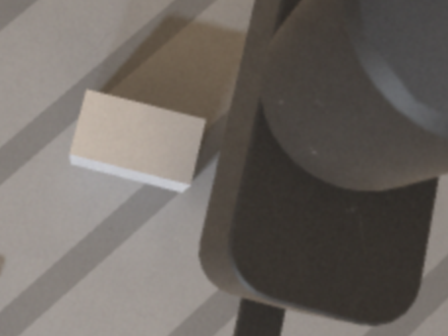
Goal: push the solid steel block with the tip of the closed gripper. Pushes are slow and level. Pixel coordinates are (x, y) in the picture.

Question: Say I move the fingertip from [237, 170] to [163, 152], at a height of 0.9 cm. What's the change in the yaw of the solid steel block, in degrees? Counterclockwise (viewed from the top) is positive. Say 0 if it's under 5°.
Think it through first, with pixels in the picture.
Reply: In the picture, it goes mostly left.
The center of mass is at [135, 142].
The push's line passes through the center of mass.
Pushing left, through the center of mass, slides it with almost no turn.
Answer: 0
